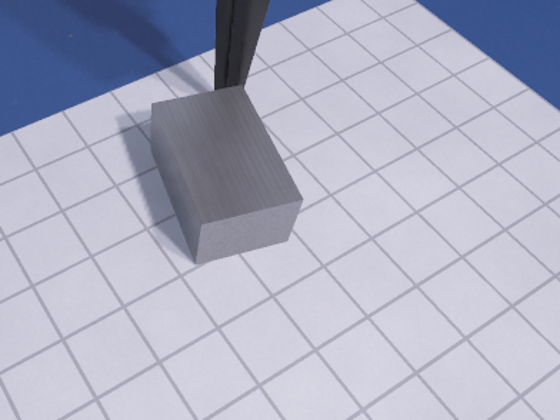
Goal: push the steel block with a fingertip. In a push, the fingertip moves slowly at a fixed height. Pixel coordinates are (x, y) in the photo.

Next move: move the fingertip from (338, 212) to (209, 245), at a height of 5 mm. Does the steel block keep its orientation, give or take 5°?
No.

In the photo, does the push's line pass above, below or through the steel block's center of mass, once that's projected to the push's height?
Below it

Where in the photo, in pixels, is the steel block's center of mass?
(219, 172)

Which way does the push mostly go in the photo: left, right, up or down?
left
